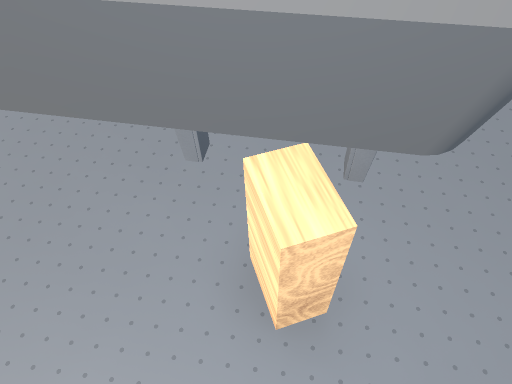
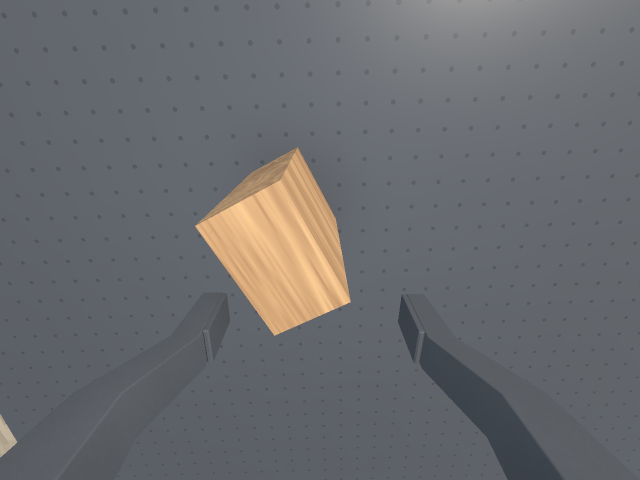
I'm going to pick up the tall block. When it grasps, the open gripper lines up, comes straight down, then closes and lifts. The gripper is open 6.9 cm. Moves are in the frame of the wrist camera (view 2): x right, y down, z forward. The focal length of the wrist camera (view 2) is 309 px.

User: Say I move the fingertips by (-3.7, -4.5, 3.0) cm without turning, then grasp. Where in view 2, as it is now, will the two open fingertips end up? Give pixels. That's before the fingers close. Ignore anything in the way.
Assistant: (173, 203) and (311, 204)

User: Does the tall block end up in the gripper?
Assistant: No.
